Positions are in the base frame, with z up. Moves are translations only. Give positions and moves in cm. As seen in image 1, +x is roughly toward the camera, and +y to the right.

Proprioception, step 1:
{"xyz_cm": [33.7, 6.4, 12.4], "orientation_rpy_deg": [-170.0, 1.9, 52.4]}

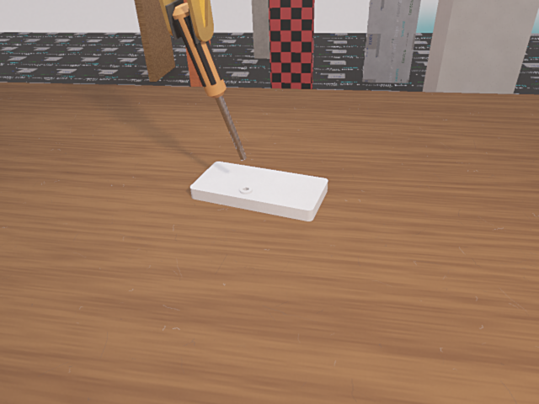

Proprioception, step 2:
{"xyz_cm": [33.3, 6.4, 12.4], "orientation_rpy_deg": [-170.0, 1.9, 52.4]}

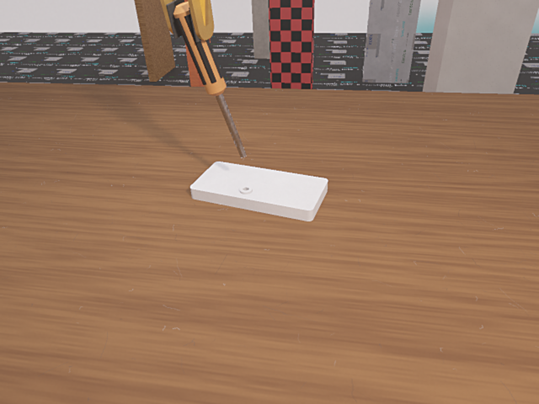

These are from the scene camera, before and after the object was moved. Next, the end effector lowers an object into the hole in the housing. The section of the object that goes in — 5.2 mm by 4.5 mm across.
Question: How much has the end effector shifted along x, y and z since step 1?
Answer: [-0.4, 0.0, 0.0]

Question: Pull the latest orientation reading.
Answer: [-170.0, 1.9, 52.4]

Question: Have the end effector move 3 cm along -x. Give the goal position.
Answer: [30.3, 6.4, 12.4]
